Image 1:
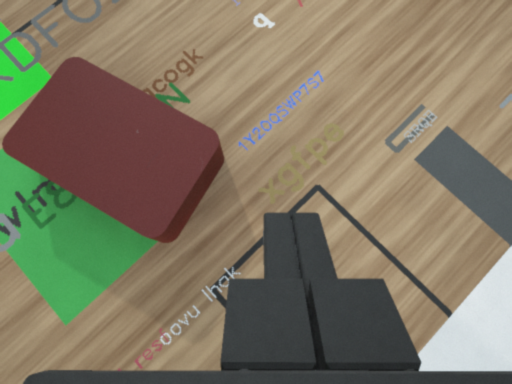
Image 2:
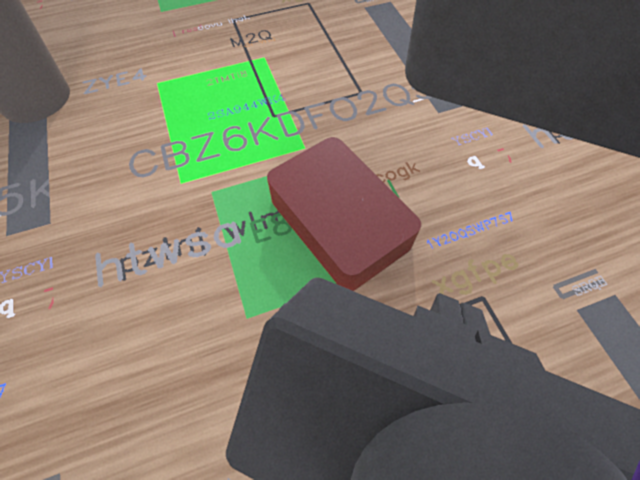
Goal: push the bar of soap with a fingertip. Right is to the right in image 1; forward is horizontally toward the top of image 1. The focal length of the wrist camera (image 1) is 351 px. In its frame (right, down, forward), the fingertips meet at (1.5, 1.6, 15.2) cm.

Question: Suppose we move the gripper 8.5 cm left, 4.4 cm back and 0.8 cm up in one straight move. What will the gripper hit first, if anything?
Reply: Nothing
